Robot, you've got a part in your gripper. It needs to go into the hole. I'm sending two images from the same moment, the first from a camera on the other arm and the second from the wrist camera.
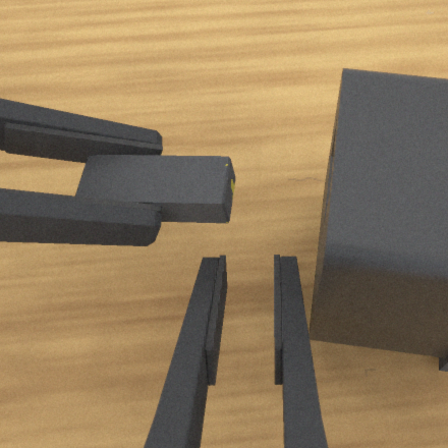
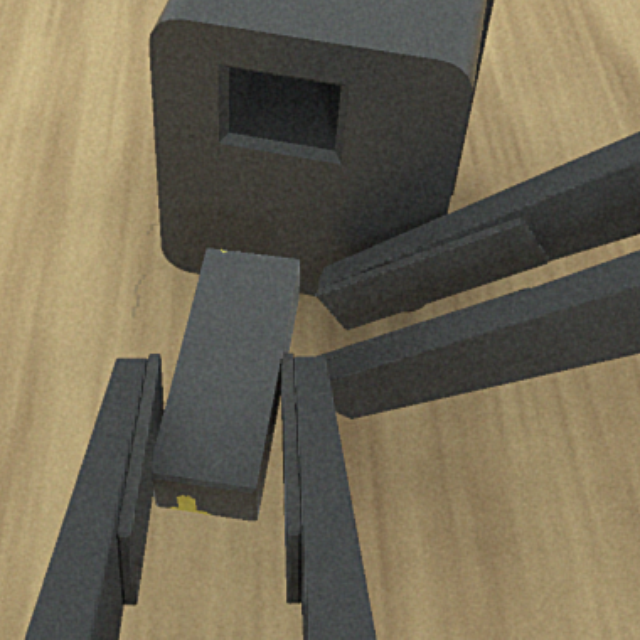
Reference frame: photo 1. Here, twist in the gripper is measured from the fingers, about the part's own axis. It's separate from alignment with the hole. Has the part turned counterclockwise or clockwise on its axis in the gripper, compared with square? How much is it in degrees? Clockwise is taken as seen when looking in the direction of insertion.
counterclockwise, 1 deg
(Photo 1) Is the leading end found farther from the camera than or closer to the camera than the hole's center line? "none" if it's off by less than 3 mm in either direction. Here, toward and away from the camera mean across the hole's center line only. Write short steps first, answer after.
Photo 1: leading end at [230, 189], hole at [330, 172]
Photo 2: leading end at [254, 270], hole at [281, 115]
Let g be the gap along the axis, d the offset away from photo 1's camera, and s the offset downward in photo 1
s ≈ 7.1 mm
In photo 1 it looks 24.8 mm out along the axis: 1.0 g + 0.03 d = 24.8
In photo 2 it looks 24.0 mm out along the axis: 0.65 g + 0.72 d + 0.25 s = 24.0
Solving: g = 24.5 mm, d = 8.7 mm
Answer: farther
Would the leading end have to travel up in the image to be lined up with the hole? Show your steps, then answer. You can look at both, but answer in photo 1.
Leading end at [230, 189], hole at [330, 172]
Gap along the axis ≈ 24.6 mm
Pushed straight in, it lands at [325, 201]
Its miss has a component of 28.8 px down in the image
Scale that way ≈ 4.07 px/mm
Offset = 28.8 / 4.07 = 7.1 mm
Answer: yes
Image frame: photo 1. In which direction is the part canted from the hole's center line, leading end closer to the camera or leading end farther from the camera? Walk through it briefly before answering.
If it were straight, the part would be seen about 98° from end-on
It's seen about 101° from end-on
Its back end leans 101 - 98 = 3° farther from the camera, so its leading end points closer to the camera
Answer: closer
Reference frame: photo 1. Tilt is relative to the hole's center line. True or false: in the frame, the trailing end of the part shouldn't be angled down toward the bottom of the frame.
True
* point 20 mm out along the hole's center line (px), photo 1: [247, 163]
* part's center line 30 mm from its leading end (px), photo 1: [118, 187]
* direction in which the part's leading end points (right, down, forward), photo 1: [0.99, 0.02, -0.12]
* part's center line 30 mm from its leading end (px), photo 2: [216, 442]
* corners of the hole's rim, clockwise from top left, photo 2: [227, 72], [339, 91], [333, 156], [227, 138]
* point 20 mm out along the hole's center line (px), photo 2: [253, 197]
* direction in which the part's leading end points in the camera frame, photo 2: [0.17, -0.77, 0.62]
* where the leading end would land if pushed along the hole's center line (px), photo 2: [287, 167]
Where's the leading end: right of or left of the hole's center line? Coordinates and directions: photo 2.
right
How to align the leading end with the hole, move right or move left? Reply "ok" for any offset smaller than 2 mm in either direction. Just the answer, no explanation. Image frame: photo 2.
left
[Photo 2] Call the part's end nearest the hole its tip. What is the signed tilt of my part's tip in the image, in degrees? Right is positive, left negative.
-4°
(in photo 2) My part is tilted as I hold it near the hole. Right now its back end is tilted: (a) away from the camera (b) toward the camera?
a
